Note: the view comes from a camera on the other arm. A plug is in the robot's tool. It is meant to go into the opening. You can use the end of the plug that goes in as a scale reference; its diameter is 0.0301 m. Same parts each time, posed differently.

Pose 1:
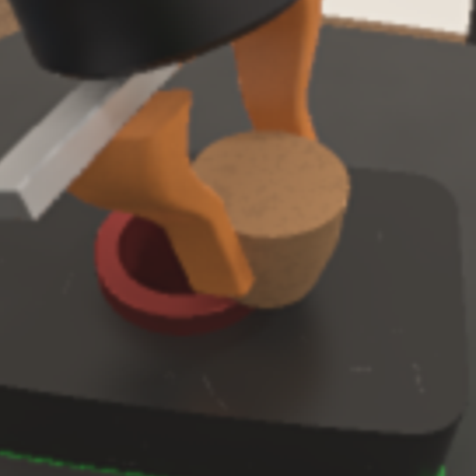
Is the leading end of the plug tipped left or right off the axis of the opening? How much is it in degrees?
0°
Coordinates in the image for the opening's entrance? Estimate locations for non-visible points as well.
(184, 244)
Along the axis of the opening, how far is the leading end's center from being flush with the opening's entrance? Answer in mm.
1 mm

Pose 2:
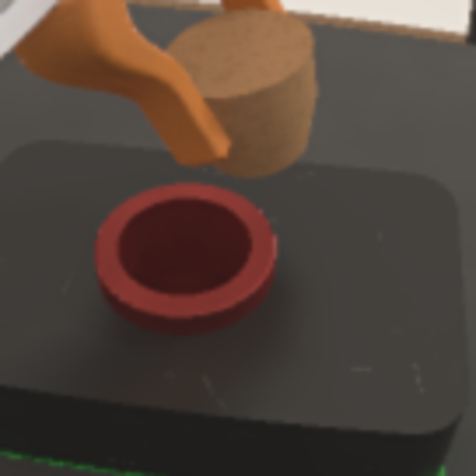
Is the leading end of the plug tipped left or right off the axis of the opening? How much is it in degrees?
right, 11°
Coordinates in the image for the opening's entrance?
(184, 244)
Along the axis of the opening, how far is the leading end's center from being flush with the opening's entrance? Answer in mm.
17 mm

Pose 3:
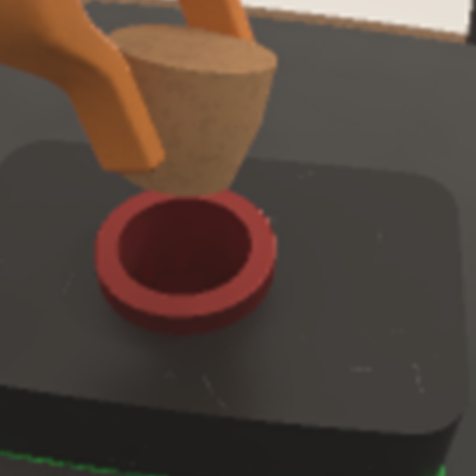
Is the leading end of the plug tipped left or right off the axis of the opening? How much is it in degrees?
left, 11°
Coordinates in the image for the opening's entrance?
(184, 244)
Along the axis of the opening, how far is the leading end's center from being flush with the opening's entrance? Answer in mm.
27 mm

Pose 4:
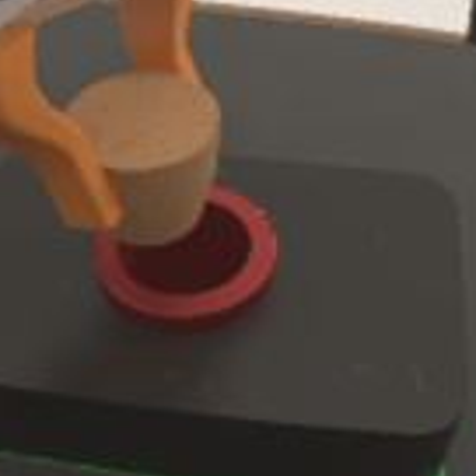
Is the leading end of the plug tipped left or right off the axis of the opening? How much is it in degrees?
0°
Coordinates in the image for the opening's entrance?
(184, 244)
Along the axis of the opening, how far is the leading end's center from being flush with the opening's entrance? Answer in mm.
9 mm

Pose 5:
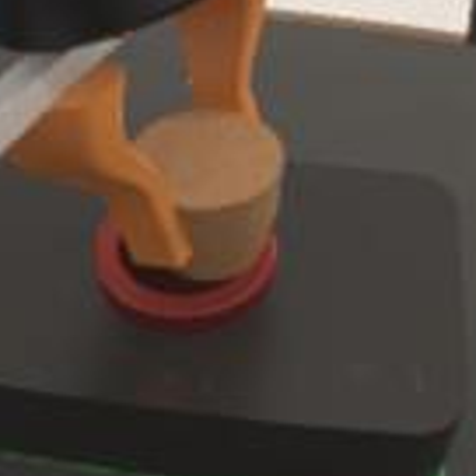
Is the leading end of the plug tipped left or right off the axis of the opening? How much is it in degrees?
right, 1°
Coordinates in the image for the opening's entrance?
(184, 244)
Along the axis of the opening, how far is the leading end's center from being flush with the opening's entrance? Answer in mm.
0 mm

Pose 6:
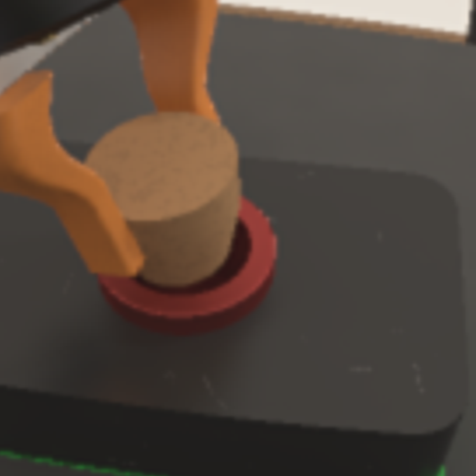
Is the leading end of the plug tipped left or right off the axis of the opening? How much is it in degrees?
right, 7°
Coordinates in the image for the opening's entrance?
(184, 244)
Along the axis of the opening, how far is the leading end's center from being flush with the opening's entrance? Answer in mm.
1 mm

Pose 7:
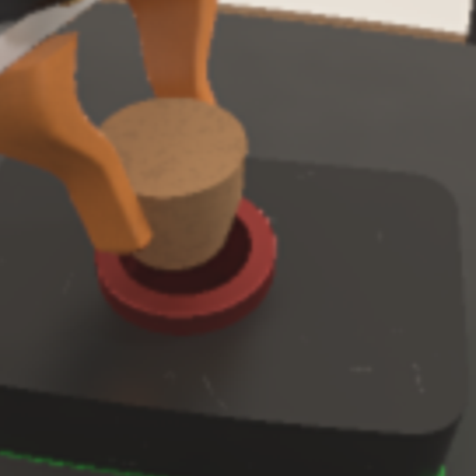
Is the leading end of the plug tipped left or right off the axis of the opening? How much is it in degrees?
0°
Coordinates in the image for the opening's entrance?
(184, 244)
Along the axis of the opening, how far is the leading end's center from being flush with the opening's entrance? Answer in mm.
3 mm

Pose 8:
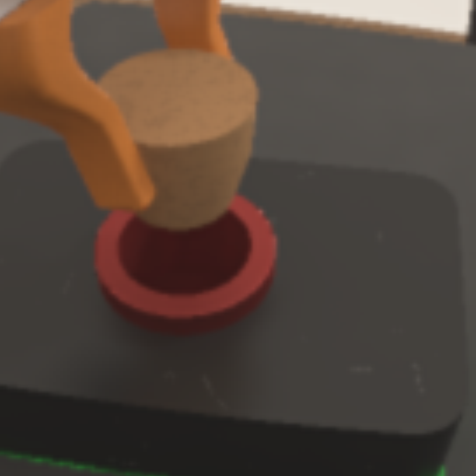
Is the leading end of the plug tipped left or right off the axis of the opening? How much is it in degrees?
0°
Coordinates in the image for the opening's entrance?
(184, 244)
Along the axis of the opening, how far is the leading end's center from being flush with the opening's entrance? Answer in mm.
16 mm
